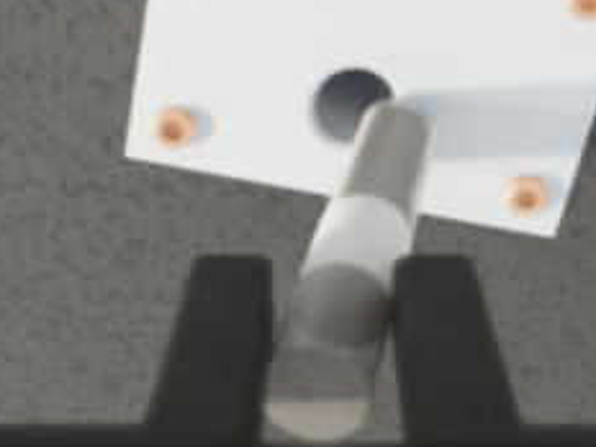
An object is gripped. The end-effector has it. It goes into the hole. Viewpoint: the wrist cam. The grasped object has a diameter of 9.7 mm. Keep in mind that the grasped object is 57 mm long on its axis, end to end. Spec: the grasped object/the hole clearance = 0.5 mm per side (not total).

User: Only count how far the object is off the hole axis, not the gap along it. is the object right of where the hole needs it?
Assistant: yes

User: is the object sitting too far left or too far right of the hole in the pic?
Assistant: too far right

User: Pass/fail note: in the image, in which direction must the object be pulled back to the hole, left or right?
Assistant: Left

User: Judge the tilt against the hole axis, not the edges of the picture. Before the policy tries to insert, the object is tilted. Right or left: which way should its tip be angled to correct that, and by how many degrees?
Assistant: Left, 10 degrees

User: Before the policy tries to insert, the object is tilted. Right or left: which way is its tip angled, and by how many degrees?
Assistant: Right, 10 degrees

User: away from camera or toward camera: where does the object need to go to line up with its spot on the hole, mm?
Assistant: toward camera, 3.1 mm

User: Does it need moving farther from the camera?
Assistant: No.
